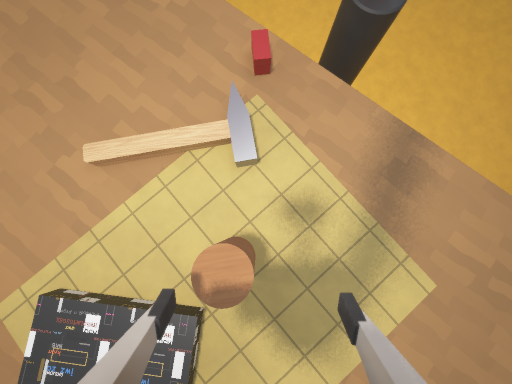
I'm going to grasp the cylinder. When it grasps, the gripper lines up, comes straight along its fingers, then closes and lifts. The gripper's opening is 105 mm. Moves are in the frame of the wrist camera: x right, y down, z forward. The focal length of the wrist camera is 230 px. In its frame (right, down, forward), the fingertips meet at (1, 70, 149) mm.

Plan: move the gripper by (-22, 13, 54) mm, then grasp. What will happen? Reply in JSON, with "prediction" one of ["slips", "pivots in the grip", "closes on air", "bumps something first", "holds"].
{"prediction": "holds"}

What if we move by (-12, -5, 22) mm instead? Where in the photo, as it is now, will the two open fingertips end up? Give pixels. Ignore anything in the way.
(170, 277) and (311, 280)

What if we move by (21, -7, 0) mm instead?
(207, 287) and (370, 291)

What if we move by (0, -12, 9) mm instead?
(180, 274) and (333, 277)

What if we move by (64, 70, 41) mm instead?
(271, 360) and (398, 363)
